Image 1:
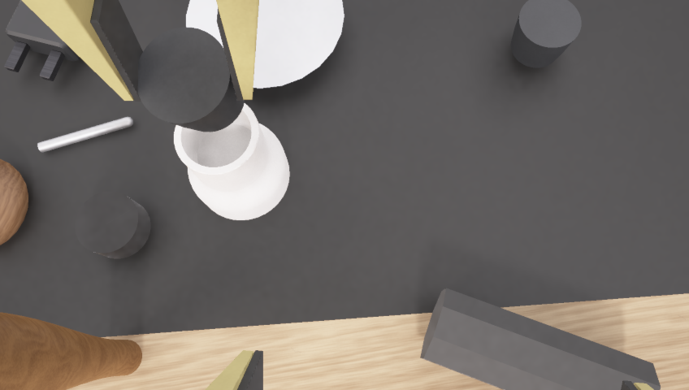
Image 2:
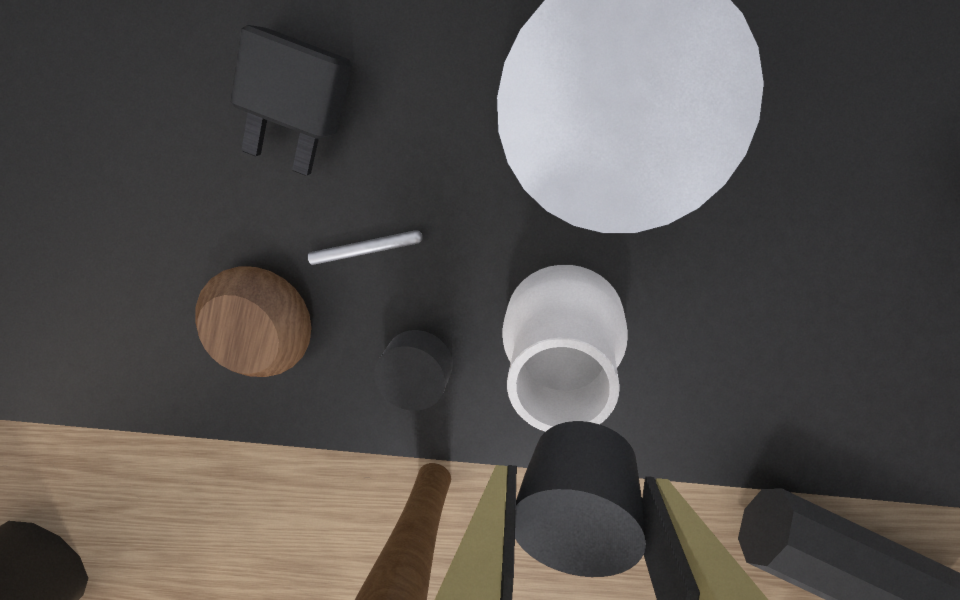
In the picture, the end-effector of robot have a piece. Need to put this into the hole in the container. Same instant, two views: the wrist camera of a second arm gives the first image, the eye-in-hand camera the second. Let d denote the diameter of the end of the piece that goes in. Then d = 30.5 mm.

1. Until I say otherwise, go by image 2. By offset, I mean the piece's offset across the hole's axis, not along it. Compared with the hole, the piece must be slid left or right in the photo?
Left

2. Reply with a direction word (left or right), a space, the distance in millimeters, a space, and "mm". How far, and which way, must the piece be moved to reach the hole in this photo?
left 6.9 mm

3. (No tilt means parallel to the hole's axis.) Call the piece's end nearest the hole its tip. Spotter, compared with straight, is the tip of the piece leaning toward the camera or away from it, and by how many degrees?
Toward the camera, 10°

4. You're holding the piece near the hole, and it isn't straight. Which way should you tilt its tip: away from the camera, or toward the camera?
away

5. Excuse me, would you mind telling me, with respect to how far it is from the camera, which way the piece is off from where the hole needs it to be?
Too far from the camera

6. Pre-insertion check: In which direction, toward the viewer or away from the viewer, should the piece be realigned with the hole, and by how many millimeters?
Toward the viewer, 0.8 mm

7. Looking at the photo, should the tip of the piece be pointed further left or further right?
It should be pointed further left.

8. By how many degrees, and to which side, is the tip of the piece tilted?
6° to the right
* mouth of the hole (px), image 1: [216, 133]
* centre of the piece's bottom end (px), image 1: [209, 96]
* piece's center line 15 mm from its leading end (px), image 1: [194, 83]
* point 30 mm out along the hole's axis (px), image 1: [196, 103]
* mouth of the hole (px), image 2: [562, 388]
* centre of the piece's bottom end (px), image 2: [585, 457]
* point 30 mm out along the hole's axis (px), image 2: [560, 442]
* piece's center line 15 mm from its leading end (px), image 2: [579, 502]
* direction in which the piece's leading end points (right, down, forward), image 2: [0.25, -0.52, 0.82]
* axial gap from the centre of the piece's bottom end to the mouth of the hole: 35.7 mm
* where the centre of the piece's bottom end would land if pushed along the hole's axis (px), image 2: [583, 391]
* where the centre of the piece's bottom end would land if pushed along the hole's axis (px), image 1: [231, 133]
